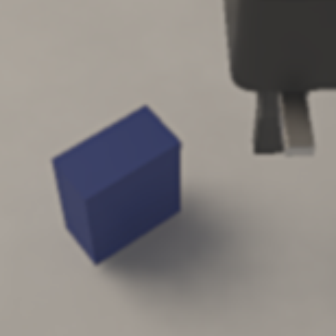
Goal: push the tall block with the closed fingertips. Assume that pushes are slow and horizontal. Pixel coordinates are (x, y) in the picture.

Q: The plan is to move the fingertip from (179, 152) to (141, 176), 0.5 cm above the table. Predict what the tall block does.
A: It slides, and turns counterclockwise by about 10° (seen from above).

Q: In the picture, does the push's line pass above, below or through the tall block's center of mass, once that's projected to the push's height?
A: Above it

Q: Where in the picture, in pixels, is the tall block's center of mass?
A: (120, 187)

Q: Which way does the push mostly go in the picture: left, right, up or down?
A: left
